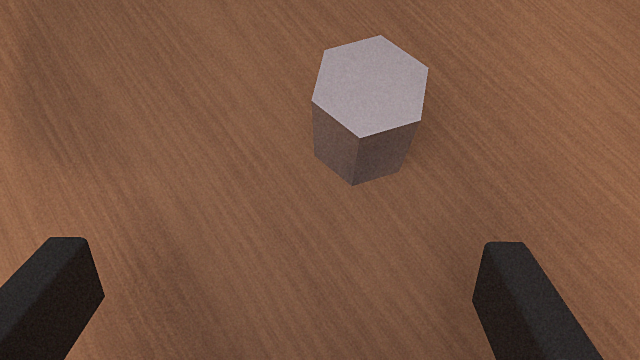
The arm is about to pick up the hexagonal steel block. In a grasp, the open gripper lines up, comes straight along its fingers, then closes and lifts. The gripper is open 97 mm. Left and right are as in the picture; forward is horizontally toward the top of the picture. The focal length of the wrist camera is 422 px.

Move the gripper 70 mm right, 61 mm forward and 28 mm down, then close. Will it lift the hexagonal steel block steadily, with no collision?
No

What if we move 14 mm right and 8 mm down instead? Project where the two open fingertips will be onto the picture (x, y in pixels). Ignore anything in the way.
[162, 273] and [519, 277]

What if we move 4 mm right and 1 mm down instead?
[116, 268] and [494, 273]
